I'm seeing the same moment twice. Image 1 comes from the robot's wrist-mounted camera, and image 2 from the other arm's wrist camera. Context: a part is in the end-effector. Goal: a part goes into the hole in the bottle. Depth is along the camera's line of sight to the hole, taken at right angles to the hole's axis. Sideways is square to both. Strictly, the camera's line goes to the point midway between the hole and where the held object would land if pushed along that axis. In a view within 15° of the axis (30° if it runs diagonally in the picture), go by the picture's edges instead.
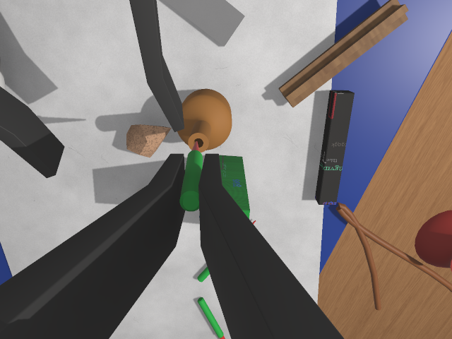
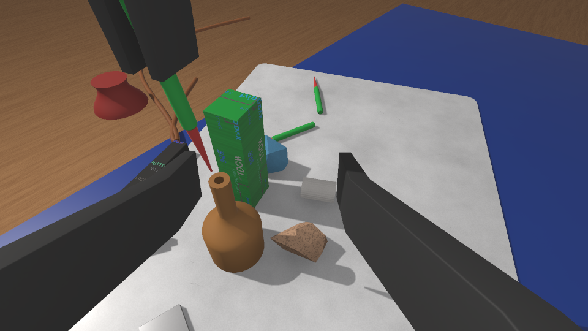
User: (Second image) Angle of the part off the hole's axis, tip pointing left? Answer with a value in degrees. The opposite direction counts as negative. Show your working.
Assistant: Tip at (211, 171)
50 mm back along its center line: (175, 93)
If it were straight, that would be at (187, 89)
The difference has a component of 12.6 px left
At about 2.55 px/mm, that's 12.6 / 2.55 = 4.9 mm
Its rear end leans asin(4.9 / 50) = 6° that way, so its tip points right
Final answer: -6

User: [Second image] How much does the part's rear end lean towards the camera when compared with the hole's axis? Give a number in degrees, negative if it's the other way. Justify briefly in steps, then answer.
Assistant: If it were straight, the part would be seen about 45° from end-on
It's seen about 45° from end-on
Its rear end leans 45 - 45 = 0°
Final answer: 0

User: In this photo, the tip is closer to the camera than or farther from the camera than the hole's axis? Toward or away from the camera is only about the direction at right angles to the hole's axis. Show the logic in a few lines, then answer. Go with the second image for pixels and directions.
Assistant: The second image: tip at (211, 171), hole at (219, 180)
The first image: tip at (196, 142), hole at (198, 142)
Let g be the gap along the axis, d the offset away from the second image's camera, and s the offset to the right in the second image
s ≈ -2.7 mm
In the second image it looks 5.8 mm out along the axis: 0.68 g + 0.74 d + 0.01 s = 5.8
In the first image it looks -1.2 mm across the axis (right is positive): 0.86 d - 0.52 s = -1.2
Solving: g = 11.9 mm, d = -3.0 mm
Final answer: closer

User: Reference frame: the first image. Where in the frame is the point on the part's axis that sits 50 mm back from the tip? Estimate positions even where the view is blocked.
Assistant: (194, 168)

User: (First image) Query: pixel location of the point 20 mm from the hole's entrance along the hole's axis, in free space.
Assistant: (195, 153)

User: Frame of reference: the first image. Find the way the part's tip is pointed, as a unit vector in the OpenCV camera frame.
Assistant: [-0.07, -0.29, 0.95]

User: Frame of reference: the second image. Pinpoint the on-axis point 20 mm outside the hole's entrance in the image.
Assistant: (212, 155)

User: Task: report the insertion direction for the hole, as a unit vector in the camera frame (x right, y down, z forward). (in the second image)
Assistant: [-0.01, 0.69, 0.72]

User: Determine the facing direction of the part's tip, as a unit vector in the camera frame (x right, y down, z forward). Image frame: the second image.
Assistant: [0.08, 0.65, 0.75]

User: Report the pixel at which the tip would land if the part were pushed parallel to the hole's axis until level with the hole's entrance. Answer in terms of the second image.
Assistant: (215, 185)

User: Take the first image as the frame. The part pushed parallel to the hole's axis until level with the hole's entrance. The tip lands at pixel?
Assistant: (198, 136)

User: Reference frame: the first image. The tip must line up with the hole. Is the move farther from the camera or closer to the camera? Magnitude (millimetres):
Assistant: farther, 3.9 mm

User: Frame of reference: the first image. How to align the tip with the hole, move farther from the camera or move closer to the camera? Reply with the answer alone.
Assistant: farther
